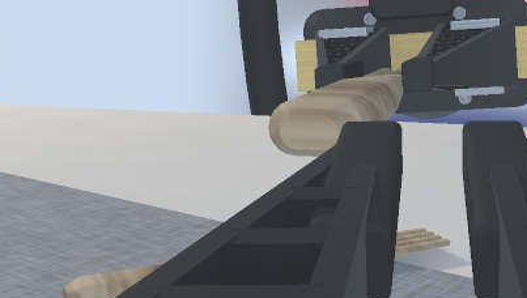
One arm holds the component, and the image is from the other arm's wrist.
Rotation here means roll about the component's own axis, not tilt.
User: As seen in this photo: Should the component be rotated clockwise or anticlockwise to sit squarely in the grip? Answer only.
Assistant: anticlockwise
